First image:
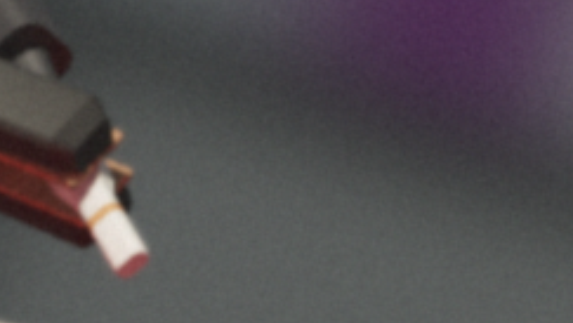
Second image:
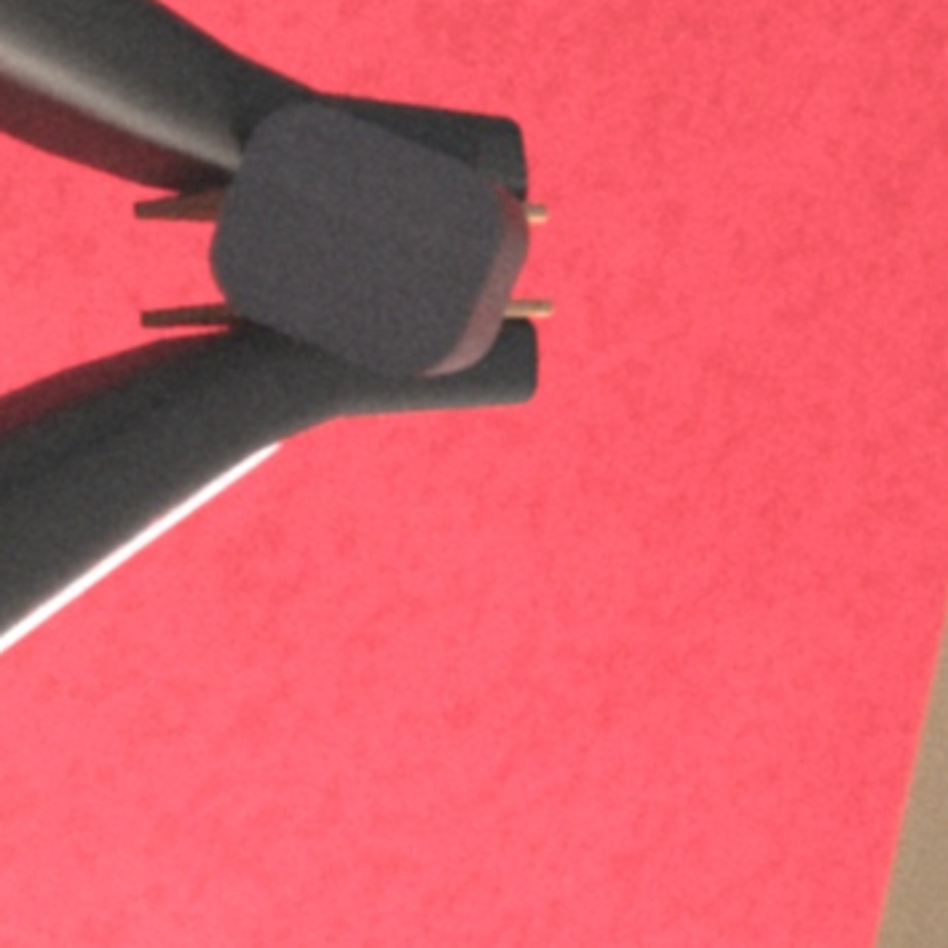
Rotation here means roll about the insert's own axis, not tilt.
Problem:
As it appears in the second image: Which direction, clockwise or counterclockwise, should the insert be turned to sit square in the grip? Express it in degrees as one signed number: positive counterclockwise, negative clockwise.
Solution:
26
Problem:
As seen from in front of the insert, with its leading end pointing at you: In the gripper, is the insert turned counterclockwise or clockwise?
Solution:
Counterclockwise
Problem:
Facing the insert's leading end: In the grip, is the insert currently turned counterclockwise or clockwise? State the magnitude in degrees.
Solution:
26° counterclockwise
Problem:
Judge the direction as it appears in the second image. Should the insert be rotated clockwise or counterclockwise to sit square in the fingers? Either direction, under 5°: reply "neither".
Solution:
Counterclockwise
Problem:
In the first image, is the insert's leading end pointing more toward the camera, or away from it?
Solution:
Toward
